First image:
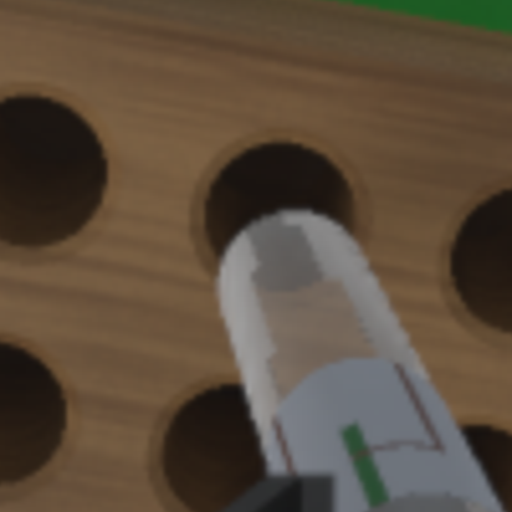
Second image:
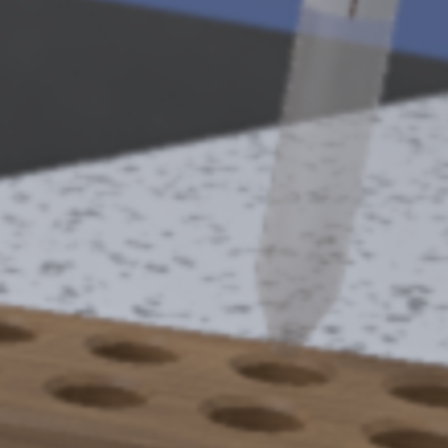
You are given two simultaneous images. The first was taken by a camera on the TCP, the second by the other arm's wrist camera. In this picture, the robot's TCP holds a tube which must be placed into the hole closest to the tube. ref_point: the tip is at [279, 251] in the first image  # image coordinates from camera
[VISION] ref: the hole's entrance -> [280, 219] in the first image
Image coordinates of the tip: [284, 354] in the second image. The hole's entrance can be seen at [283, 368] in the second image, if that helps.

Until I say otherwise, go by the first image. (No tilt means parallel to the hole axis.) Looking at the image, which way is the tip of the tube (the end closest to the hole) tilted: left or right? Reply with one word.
left

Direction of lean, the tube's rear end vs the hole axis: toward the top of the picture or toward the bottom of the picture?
Down

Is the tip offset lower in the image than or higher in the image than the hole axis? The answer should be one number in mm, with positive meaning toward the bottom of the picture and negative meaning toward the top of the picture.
2.0

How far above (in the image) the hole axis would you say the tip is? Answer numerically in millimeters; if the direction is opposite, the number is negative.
-2.0
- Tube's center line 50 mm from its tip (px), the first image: [368, 465]
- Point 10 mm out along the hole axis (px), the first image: [284, 244]
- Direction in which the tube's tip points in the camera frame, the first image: [-0.12, -0.33, 0.94]
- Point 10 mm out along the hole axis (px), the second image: [290, 296]
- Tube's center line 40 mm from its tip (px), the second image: [339, 60]
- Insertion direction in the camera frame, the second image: [-0.05, 0.96, 0.26]
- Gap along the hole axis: 2.6 mm
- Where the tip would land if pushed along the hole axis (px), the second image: [282, 373]
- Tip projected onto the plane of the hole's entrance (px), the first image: [278, 244]

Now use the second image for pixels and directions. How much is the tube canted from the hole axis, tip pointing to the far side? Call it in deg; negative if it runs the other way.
3

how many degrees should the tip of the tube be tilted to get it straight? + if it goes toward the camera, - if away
+3°
